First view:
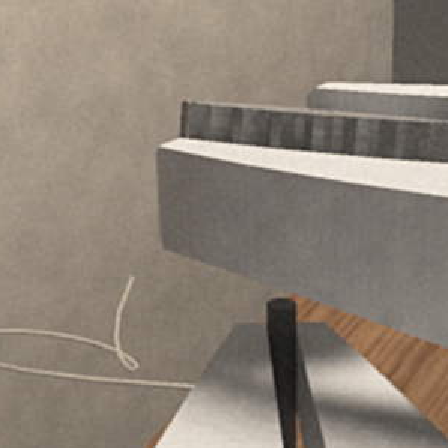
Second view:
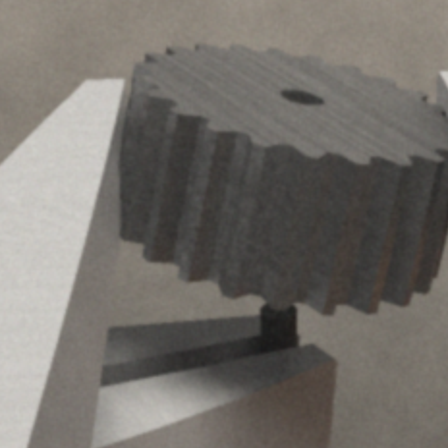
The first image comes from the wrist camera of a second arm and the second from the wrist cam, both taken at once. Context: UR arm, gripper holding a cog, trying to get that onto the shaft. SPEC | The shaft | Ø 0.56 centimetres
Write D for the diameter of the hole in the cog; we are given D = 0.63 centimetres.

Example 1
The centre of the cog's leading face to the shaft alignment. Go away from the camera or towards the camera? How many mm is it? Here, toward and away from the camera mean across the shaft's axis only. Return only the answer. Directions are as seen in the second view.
6.2 mm away

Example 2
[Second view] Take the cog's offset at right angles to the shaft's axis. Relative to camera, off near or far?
Near

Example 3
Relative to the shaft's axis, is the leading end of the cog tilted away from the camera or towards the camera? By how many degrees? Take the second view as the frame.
1 deg towards

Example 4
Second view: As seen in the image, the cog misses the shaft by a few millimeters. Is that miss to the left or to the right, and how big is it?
To the left, 0.6 mm

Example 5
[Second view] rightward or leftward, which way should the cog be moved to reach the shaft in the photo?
rightward

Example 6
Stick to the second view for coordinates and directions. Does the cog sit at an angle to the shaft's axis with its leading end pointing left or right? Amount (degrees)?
12 deg left
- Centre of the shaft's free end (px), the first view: (281, 303)
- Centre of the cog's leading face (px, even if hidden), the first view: (309, 230)
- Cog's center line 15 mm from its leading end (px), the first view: (317, 143)
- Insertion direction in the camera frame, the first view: [0.02, 0.94, 0.34]
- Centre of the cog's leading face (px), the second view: (273, 232)
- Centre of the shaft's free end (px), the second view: (278, 309)
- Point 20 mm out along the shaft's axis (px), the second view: (276, 185)
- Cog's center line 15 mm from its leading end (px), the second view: (294, 134)
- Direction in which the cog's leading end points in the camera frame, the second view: [-0.19, 0.95, 0.24]
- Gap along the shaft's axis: 15.4 mm
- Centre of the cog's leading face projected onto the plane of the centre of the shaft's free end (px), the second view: (274, 330)
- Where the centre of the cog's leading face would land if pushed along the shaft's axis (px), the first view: (309, 311)
